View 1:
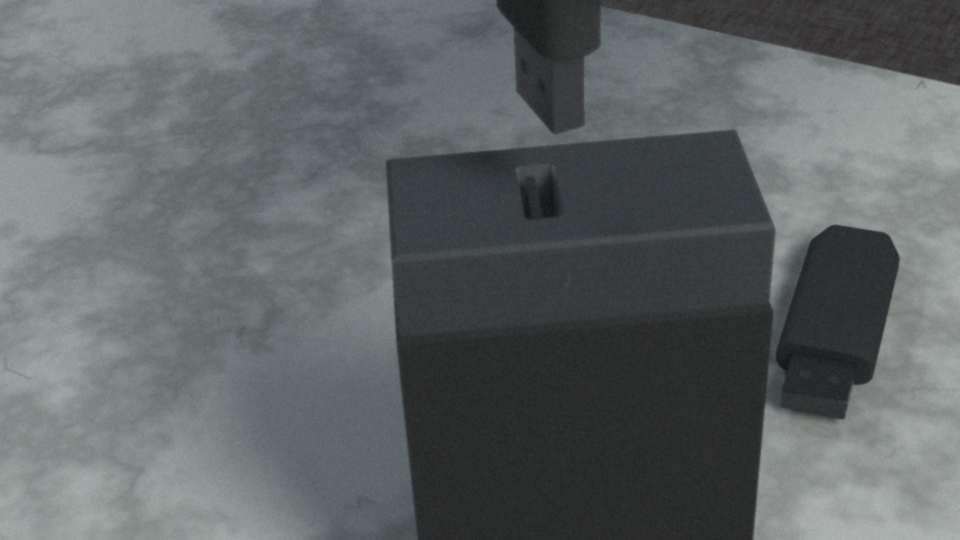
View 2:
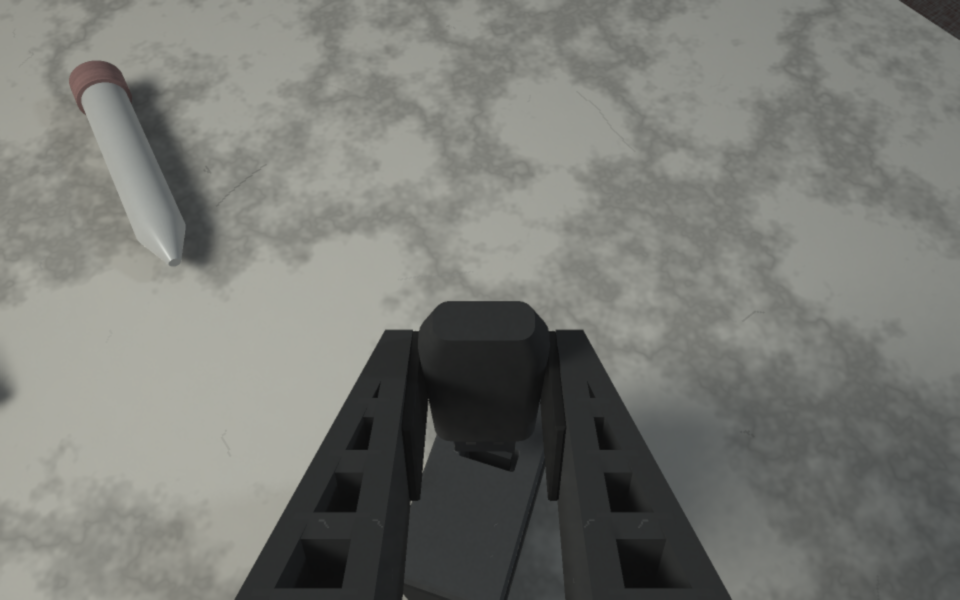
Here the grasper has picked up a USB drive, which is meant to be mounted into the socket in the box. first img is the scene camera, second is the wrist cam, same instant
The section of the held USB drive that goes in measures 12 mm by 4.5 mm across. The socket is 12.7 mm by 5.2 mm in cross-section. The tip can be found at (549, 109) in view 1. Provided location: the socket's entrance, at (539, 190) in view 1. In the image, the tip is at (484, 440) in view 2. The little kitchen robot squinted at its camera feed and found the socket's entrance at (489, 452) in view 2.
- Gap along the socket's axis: 13.0 mm

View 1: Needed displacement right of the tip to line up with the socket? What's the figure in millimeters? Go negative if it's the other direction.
-1.6

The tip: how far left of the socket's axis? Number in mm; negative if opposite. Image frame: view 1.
-1.6
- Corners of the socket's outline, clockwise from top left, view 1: (515, 166), (553, 163), (564, 216), (525, 219)
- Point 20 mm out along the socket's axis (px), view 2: (489, 422)
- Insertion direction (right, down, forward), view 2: [0.00, 0.47, 0.88]

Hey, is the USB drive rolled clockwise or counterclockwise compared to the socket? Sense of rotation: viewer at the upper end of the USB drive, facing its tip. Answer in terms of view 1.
Counterclockwise

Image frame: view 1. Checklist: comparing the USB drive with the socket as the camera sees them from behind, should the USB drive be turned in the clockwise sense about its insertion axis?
Yes

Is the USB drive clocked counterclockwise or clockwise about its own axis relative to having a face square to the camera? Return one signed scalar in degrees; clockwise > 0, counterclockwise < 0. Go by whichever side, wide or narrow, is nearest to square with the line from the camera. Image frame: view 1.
-24

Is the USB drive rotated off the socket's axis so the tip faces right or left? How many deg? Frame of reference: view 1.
0°
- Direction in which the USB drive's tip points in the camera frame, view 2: [0.00, 0.47, 0.88]
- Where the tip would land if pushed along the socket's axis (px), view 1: (551, 191)

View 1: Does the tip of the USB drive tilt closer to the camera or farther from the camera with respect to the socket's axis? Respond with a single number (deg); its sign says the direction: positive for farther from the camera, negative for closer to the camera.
0
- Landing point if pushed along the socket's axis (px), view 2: (484, 458)
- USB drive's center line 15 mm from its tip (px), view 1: (547, 5)
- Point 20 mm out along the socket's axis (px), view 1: (535, 61)
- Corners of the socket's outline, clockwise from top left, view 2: (465, 432), (520, 450), (513, 473), (457, 455)
